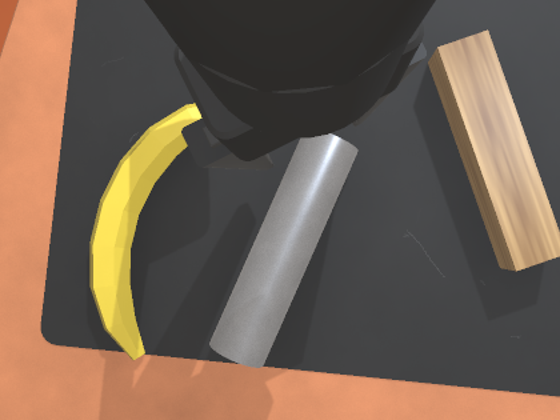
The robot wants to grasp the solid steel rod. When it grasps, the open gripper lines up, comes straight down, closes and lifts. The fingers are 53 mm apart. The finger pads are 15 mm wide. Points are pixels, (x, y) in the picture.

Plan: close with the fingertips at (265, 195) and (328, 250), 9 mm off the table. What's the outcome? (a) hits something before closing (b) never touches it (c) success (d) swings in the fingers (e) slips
d
